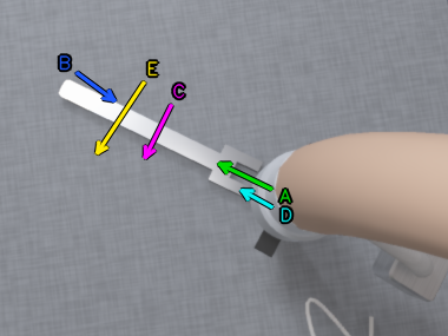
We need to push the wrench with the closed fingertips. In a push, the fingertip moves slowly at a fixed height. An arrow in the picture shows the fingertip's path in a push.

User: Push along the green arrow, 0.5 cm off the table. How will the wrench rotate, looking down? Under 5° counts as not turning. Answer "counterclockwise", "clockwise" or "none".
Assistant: none
